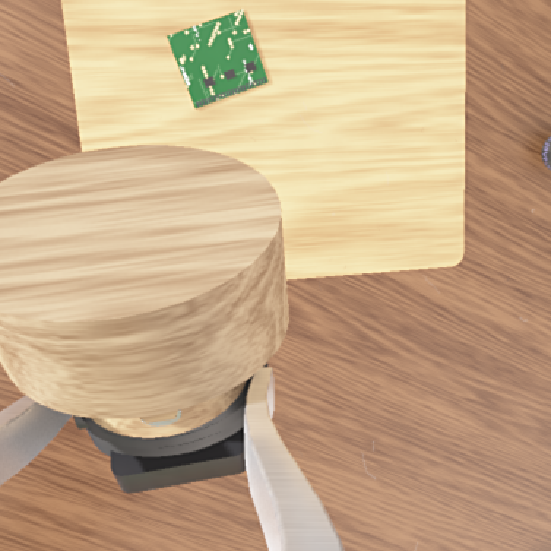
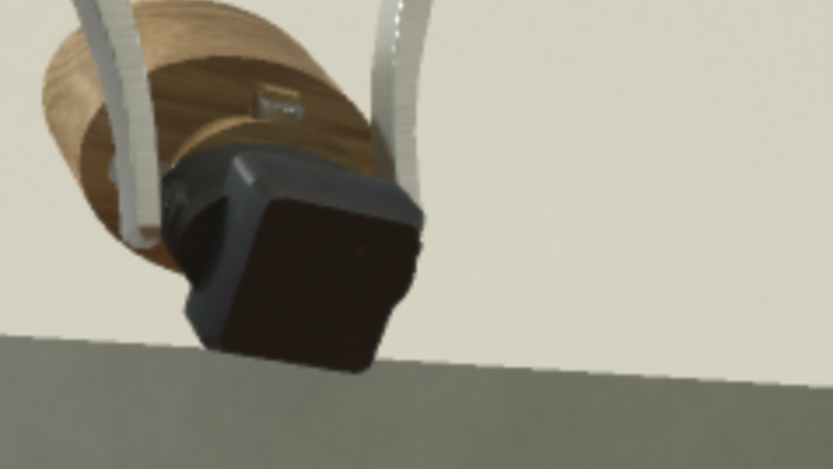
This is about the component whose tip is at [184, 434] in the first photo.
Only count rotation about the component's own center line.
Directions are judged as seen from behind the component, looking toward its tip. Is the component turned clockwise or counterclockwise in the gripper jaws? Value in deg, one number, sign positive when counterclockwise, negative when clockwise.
12
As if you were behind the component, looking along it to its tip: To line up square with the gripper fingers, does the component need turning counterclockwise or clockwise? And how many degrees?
Clockwise, 12°
